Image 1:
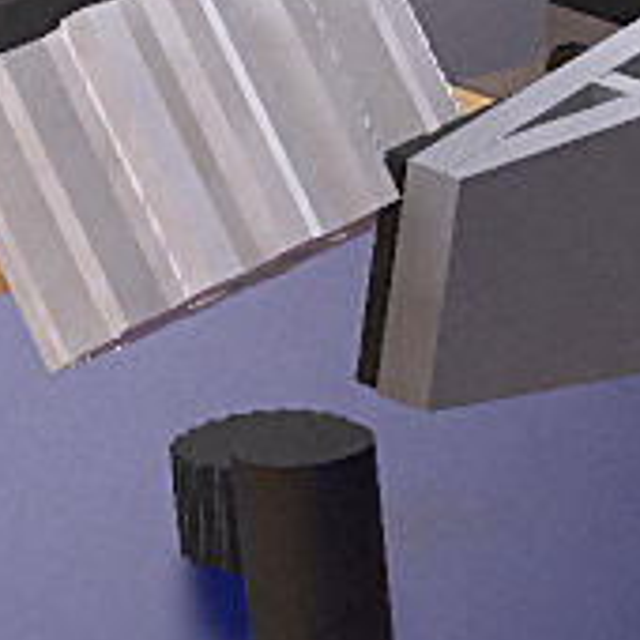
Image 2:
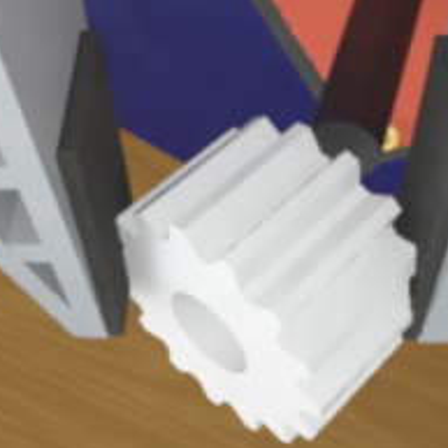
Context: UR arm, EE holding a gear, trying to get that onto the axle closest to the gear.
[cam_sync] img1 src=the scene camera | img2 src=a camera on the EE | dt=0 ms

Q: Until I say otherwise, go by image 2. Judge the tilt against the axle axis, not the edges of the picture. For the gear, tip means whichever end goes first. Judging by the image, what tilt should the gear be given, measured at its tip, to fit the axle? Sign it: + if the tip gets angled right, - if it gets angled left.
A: -26°
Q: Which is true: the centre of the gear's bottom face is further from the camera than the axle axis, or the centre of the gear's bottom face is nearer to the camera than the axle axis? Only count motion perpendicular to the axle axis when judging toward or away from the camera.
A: Further
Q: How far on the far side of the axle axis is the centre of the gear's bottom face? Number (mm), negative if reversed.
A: 2
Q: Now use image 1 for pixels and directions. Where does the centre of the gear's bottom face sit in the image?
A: [268, 270]
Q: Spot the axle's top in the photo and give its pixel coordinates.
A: [302, 442]
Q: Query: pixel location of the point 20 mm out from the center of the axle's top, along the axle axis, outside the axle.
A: [273, 150]
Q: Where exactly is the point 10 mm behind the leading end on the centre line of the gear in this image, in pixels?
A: [203, 132]
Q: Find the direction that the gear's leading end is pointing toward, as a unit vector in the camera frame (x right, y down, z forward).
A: [0.43, 0.90, -0.05]
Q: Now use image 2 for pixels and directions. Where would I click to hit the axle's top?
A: [342, 150]
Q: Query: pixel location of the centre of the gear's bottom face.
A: [317, 233]
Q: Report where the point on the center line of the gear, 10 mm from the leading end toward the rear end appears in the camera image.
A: [261, 285]
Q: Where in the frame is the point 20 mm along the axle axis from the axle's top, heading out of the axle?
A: [303, 277]
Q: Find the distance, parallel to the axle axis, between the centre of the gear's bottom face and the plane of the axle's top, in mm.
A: 12 mm
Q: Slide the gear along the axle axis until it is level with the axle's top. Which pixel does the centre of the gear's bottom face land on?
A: [340, 159]
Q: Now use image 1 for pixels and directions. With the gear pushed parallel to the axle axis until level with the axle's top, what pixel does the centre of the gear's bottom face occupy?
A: [287, 449]
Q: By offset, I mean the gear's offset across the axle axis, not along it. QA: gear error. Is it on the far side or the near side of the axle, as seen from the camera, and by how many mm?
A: Near side, 1 mm
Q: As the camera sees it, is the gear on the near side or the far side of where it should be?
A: the near side
